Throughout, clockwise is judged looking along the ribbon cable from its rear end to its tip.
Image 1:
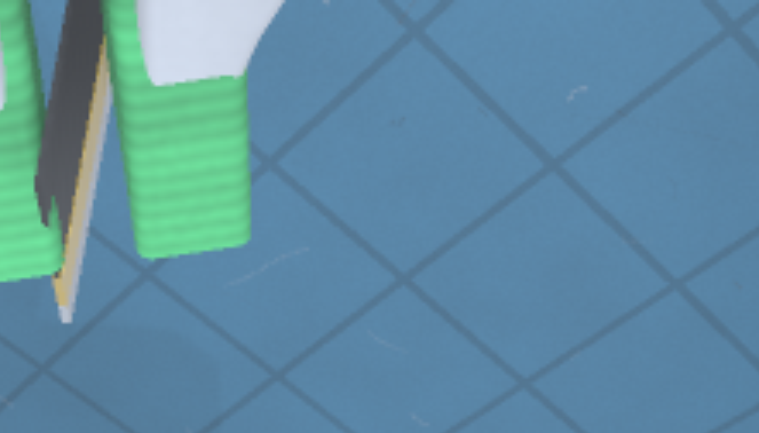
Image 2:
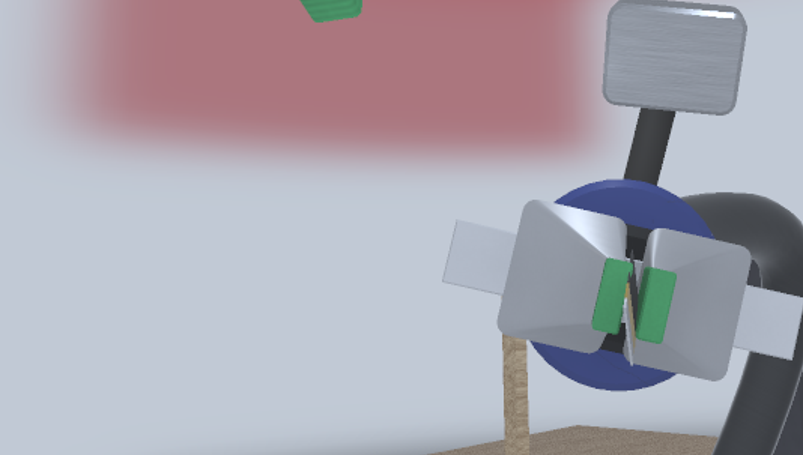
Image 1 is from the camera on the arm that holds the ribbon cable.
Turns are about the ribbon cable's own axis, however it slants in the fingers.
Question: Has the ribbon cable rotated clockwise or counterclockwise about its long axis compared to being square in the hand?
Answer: Clockwise

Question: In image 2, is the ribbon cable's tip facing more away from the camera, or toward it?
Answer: Toward

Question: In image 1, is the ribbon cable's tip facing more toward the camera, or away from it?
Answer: Away
